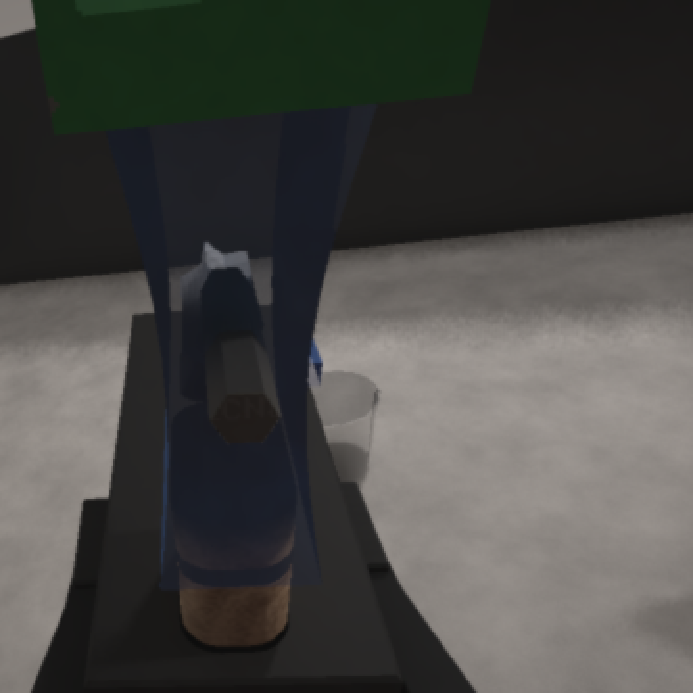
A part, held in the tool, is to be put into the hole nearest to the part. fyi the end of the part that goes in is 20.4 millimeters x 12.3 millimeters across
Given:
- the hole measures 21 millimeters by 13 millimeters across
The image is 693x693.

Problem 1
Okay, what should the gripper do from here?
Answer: It's lined up and straight, so guide it straight in.
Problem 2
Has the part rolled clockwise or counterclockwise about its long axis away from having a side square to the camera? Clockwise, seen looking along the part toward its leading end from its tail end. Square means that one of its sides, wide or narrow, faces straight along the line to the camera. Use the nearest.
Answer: Counterclockwise
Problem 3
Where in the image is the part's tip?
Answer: [230, 579]
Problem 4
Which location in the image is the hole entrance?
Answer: [230, 579]
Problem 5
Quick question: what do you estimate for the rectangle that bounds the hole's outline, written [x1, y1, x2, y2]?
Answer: [179, 520, 288, 653]
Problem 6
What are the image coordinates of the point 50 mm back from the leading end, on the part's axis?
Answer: [223, 143]
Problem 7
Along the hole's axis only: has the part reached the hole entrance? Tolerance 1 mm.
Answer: Yes
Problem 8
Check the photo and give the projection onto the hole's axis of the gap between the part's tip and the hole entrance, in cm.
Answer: 0.02 cm
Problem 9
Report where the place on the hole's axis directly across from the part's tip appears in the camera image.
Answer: [230, 579]
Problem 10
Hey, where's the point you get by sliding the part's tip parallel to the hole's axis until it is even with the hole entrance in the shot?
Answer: [230, 580]
